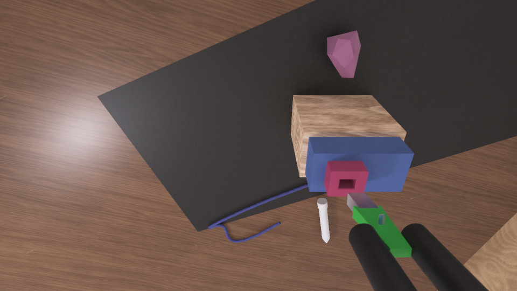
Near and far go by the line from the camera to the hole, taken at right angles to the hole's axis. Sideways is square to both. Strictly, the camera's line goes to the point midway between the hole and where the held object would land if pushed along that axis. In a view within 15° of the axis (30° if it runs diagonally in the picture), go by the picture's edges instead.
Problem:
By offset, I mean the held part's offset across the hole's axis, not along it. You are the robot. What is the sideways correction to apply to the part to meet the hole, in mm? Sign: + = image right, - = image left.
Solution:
-1.1 mm
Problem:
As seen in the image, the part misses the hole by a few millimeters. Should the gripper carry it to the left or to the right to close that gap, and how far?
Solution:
To the left, 1.1 mm
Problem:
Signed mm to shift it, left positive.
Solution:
1.1 mm
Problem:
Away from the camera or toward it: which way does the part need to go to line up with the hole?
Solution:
toward
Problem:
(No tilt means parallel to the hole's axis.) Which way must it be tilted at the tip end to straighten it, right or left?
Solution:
right
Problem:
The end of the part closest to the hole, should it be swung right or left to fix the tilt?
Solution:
It should be swung right.
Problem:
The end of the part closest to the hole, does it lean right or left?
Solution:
It leans left.
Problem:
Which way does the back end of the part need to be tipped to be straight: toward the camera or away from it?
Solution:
The back end needs to be tipped away from the camera.
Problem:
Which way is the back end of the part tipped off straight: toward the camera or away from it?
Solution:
The back end is tipped toward the camera.
